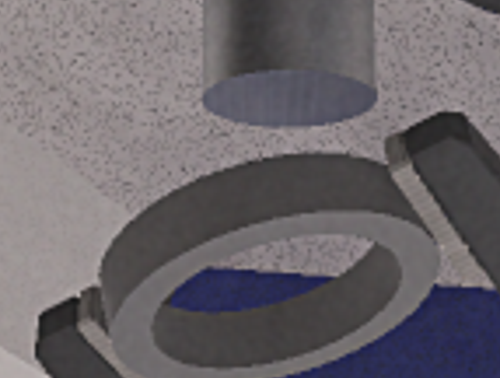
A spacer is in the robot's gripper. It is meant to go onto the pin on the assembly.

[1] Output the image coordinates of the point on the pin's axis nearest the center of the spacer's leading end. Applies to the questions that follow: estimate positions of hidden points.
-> [290, 238]
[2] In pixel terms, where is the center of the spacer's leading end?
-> [261, 248]
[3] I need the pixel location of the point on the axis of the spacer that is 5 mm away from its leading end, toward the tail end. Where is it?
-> [272, 287]
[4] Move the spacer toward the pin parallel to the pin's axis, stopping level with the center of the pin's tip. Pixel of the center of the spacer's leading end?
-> [261, 113]
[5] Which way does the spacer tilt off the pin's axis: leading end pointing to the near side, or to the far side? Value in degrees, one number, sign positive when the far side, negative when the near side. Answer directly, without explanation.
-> 16
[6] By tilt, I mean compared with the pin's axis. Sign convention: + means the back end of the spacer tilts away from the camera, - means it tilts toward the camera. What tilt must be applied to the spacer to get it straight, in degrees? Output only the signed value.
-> +16
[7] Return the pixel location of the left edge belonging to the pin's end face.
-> [201, 101]
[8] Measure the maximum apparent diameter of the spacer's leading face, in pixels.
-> 330 px
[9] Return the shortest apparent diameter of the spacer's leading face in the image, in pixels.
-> 161 px
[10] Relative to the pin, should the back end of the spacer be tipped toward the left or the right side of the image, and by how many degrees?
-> Toward the left side, 14 degrees
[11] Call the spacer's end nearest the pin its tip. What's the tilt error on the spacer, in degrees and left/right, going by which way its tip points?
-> 14° left
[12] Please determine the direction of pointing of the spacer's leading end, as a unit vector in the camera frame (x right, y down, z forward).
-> [-0.25, -0.80, 0.54]
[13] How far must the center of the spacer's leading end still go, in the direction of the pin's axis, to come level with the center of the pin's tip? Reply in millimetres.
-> 15.4 mm
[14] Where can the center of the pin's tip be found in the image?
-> [289, 100]
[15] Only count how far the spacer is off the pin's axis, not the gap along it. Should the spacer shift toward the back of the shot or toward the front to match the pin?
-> Toward the front
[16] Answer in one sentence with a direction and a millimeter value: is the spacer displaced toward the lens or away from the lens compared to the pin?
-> It is displaced 4.3 mm away from the lens.
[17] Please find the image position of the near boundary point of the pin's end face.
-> [290, 69]
